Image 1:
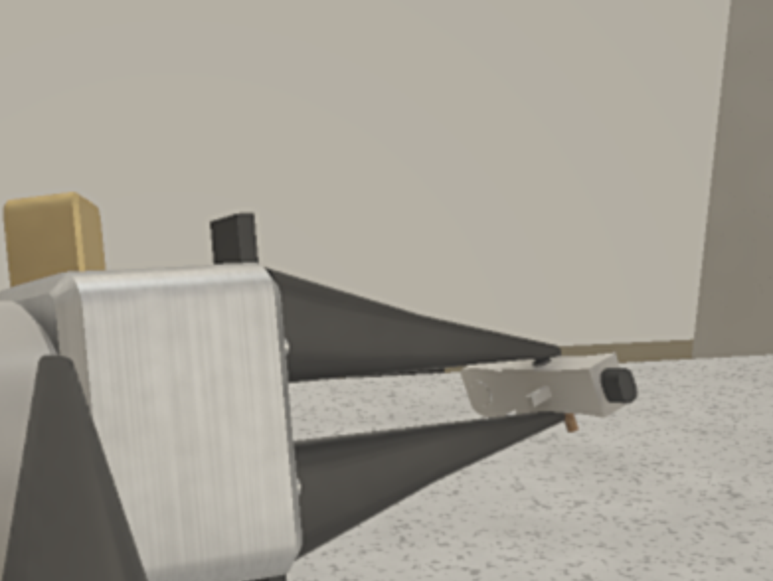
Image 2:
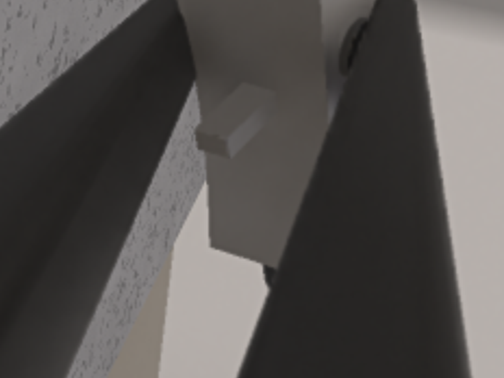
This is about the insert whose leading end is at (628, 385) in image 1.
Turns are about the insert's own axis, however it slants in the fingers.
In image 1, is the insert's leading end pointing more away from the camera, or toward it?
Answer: toward
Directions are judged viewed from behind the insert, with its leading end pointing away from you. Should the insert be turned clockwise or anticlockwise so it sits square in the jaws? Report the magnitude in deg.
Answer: anticlockwise, 19 degrees
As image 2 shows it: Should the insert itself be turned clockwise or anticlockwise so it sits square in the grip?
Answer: anticlockwise
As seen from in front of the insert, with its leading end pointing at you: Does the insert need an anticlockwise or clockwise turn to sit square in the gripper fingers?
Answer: clockwise
